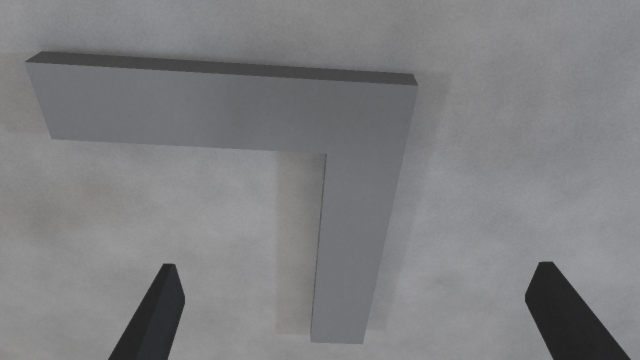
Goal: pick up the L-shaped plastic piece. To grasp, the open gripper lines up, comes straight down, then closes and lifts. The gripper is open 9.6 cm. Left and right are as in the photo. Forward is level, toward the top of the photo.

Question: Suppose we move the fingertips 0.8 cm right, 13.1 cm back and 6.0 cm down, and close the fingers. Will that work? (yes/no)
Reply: no
